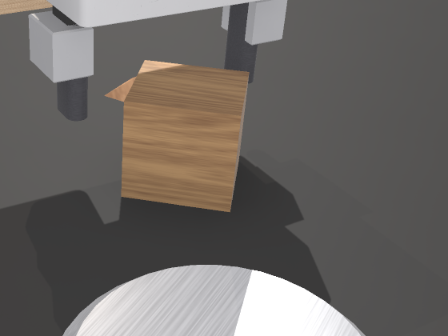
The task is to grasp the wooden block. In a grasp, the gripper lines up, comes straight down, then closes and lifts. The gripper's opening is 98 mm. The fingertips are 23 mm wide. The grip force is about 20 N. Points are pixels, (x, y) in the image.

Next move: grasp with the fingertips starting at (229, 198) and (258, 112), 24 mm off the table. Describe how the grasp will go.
It's held firmly, and lifts cleanly.
